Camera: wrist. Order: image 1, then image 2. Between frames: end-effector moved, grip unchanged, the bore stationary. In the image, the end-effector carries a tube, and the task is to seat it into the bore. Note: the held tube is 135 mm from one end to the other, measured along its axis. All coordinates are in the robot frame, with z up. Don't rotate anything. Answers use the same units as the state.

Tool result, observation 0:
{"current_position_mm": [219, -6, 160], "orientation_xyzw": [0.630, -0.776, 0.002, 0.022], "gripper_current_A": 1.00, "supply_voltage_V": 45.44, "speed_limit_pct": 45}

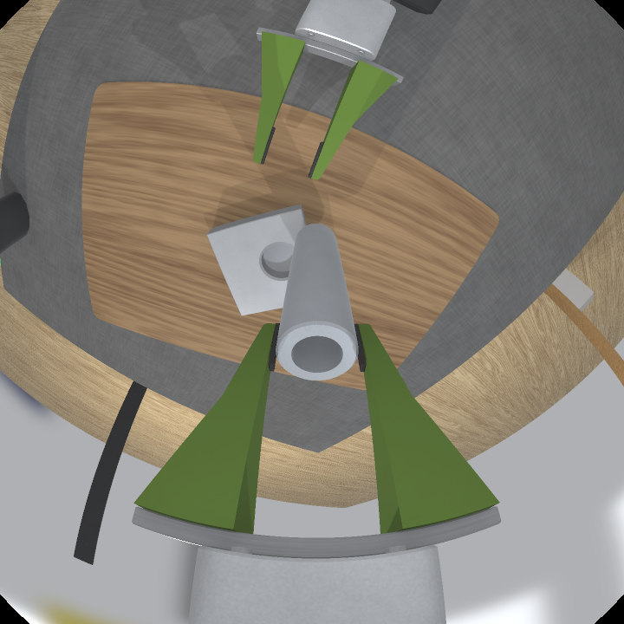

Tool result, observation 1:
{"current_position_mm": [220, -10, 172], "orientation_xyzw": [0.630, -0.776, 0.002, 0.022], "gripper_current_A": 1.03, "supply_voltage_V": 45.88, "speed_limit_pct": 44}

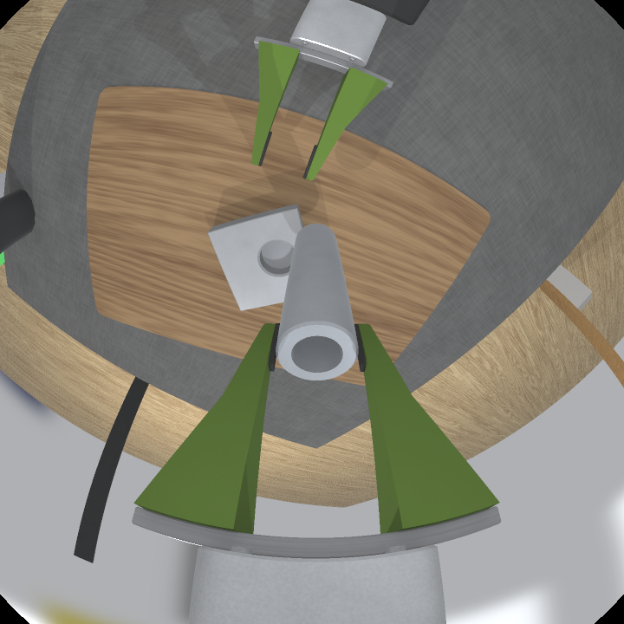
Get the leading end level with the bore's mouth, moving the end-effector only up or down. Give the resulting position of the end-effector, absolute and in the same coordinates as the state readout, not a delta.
[220, -10, 153]
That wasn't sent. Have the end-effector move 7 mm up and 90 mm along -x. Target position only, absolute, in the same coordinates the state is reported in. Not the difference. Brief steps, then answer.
Now at [220, -10, 172]
Move by [-90, 0, 7]
x: 220 - 90 = 130
y: -10 + 0 = -10
z: 172 + 7 = 179
Answer: [130, -10, 179]
